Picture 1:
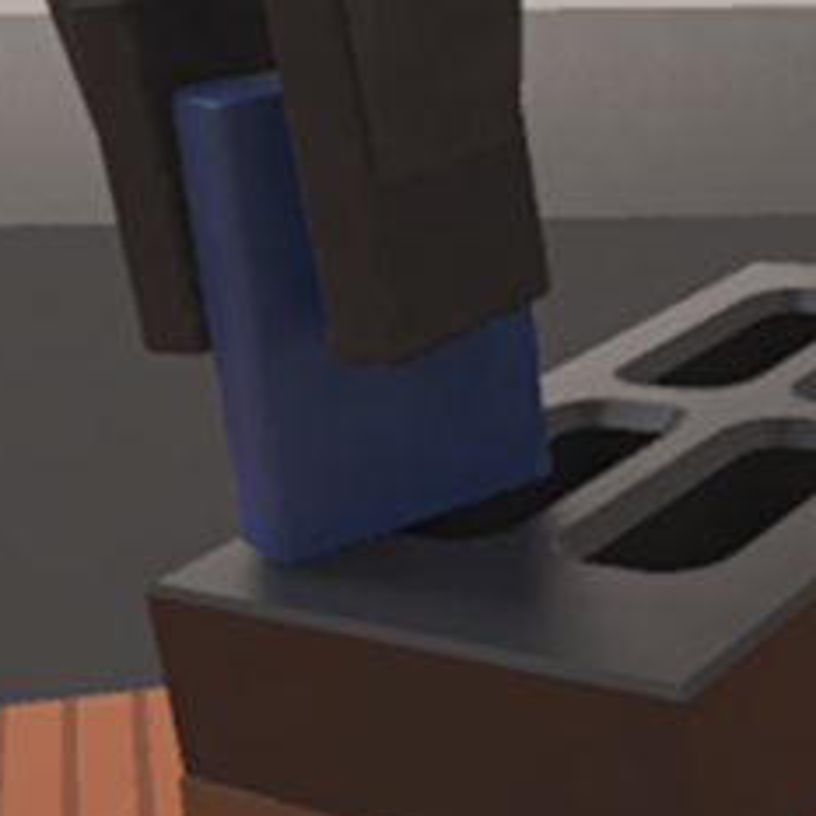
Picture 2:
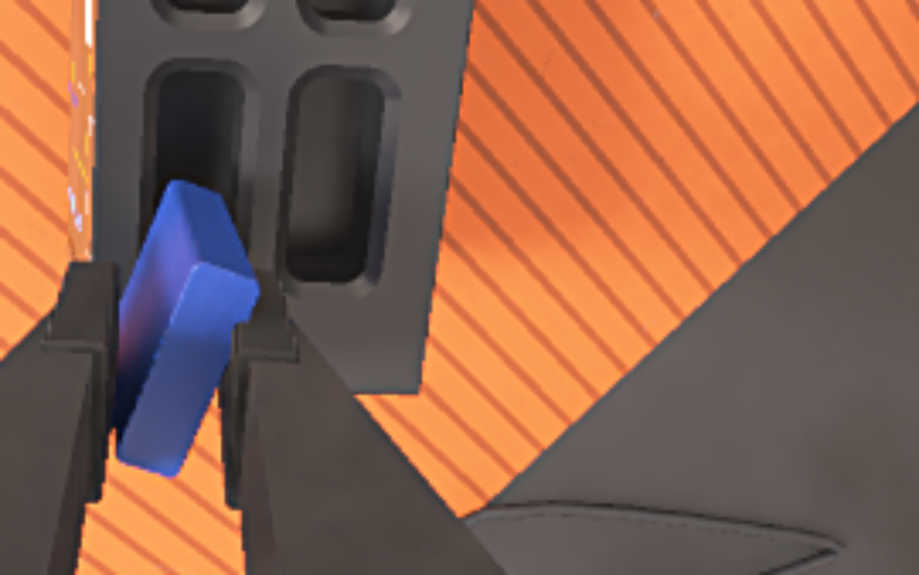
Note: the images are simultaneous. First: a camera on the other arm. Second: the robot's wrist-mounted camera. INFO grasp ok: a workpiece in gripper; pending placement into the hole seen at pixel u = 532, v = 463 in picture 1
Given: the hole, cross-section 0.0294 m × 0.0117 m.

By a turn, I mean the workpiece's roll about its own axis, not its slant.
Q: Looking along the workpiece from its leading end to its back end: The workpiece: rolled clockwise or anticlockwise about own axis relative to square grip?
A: Anticlockwise
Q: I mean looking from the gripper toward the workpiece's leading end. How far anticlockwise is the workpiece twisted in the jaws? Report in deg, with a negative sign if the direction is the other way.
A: -19
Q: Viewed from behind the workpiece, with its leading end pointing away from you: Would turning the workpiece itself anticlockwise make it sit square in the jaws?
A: Yes
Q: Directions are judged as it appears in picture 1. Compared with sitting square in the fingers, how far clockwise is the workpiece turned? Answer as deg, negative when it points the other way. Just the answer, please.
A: 19
